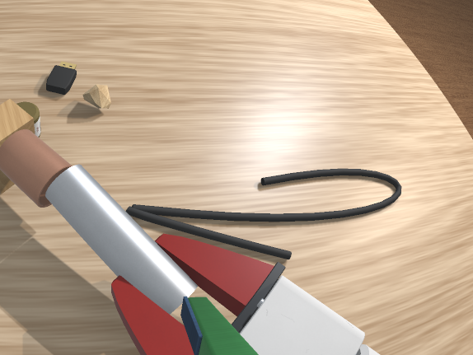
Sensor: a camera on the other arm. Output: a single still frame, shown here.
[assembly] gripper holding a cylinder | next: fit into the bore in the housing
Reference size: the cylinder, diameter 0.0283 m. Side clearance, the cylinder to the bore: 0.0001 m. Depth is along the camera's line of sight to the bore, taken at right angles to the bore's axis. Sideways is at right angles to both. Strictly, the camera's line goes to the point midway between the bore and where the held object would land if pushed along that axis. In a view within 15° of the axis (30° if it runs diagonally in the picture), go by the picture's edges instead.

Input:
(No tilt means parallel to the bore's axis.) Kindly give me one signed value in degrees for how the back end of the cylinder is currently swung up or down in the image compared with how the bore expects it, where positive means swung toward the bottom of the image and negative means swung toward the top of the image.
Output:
+6°
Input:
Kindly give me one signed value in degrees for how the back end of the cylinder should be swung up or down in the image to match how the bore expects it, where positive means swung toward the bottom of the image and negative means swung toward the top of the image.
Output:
-6°
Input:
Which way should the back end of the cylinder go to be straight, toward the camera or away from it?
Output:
Toward the camera, by 5°.
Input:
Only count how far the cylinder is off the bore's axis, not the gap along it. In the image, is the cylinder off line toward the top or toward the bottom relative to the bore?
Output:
Toward the top
